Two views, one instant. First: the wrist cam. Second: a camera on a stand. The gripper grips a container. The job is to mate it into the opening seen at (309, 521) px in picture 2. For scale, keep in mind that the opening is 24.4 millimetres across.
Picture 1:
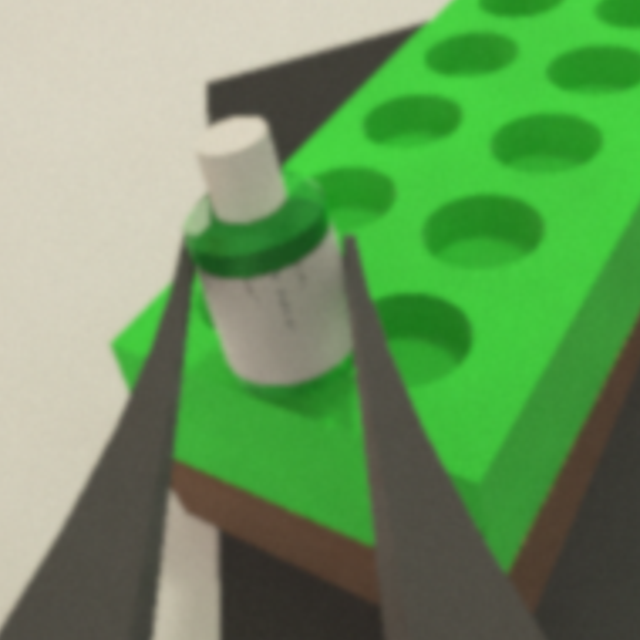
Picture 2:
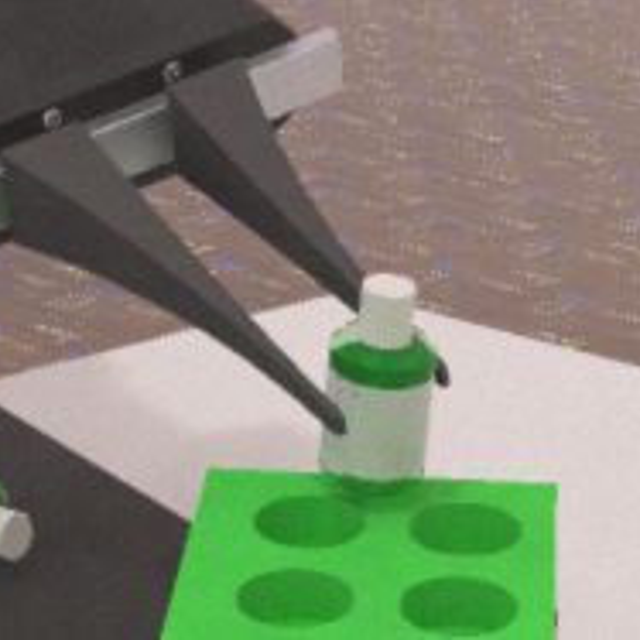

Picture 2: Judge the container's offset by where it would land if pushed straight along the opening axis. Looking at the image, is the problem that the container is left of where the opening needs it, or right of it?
It's right of it.
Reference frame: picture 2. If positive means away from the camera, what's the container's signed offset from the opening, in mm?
+14.3 mm
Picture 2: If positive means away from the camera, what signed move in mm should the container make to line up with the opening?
-14.3 mm
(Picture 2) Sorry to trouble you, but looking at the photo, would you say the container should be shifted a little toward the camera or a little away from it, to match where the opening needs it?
toward
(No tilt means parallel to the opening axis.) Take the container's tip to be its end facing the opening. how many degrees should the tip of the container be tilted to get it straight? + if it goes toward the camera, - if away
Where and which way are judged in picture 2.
+2°
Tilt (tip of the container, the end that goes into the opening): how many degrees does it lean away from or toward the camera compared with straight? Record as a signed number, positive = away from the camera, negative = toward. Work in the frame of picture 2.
2°
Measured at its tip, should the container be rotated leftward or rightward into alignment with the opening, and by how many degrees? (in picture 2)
Rightward, 5°
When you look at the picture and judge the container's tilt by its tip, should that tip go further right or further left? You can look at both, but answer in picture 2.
The tip should go further right.
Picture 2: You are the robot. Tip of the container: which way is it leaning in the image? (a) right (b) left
b
